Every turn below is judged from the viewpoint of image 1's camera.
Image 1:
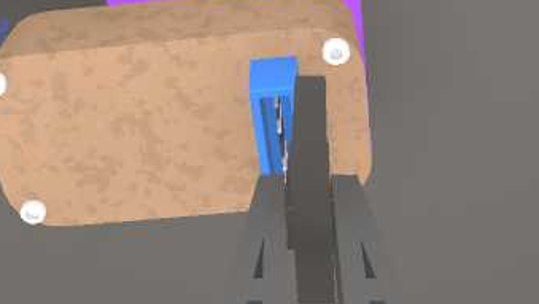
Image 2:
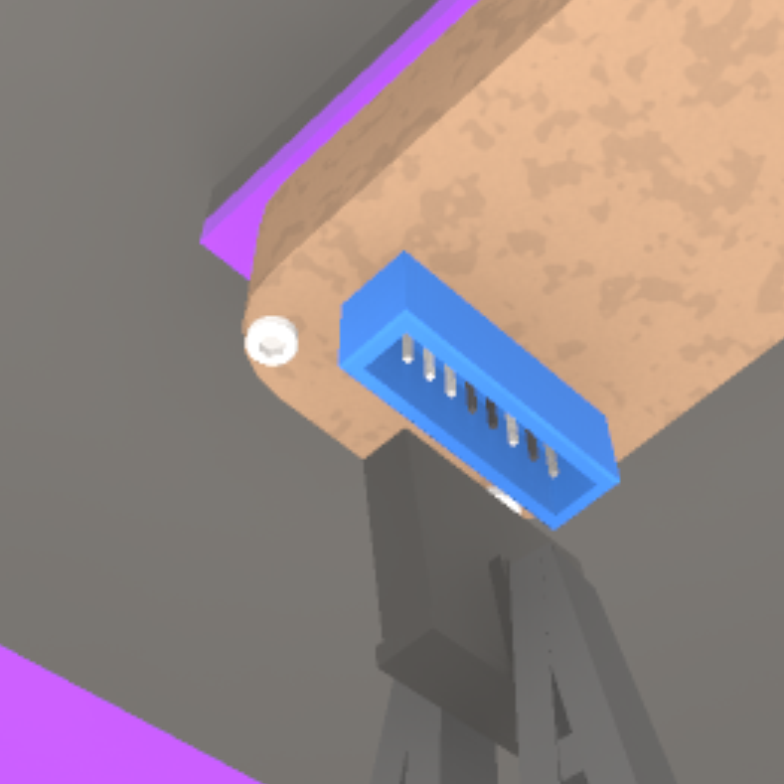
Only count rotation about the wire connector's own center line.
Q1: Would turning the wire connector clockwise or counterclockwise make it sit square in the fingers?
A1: clockwise
